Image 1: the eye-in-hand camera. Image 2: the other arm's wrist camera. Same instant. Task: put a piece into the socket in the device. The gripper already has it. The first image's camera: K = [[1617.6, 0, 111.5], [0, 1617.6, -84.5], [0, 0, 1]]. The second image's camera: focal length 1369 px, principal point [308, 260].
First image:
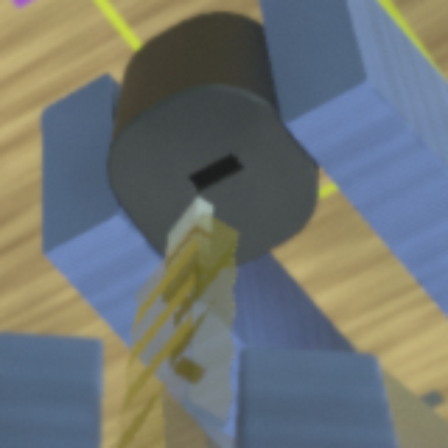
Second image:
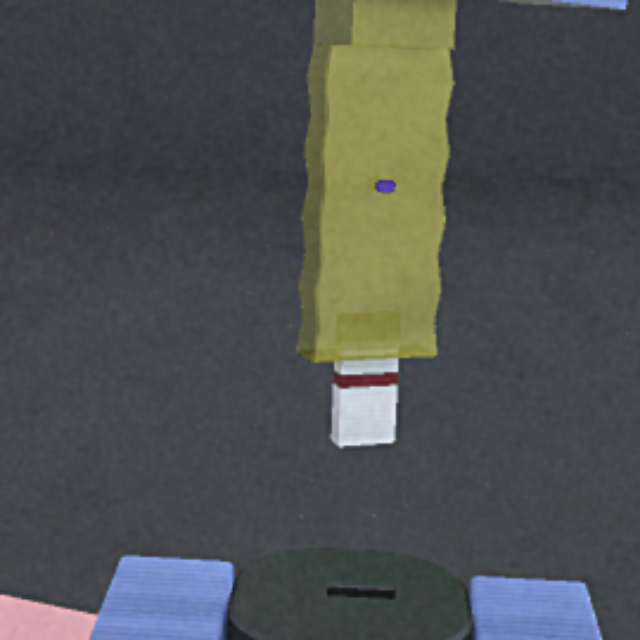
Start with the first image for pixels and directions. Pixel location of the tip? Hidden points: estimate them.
[190, 218]

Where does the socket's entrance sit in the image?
[215, 173]

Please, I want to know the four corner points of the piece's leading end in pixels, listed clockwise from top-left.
[198, 195], [212, 204], [183, 241], [168, 233]

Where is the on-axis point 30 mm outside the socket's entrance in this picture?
[202, 377]

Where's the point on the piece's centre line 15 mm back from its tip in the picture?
[181, 323]

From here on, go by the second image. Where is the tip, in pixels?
[362, 441]

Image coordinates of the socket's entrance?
[360, 591]

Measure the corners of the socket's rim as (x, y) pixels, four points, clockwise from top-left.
[328, 584], [393, 588], [393, 598], [327, 594]

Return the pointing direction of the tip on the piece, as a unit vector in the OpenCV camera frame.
[-0.04, 0.98, 0.17]

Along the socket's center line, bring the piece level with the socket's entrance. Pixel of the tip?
[355, 577]

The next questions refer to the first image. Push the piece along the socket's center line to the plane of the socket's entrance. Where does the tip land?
[196, 153]

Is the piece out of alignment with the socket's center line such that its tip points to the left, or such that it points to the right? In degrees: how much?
0 degrees

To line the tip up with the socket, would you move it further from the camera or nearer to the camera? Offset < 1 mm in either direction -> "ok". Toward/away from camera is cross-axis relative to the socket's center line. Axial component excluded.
Further

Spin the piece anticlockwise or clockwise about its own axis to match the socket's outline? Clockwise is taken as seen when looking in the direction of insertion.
Clockwise

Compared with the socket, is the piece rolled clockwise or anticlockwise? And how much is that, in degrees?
23 degrees anticlockwise

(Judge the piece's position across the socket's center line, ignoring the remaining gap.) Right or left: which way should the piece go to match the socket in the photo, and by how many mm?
Right, 2 mm

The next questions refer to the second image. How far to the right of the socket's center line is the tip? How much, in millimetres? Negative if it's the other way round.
0
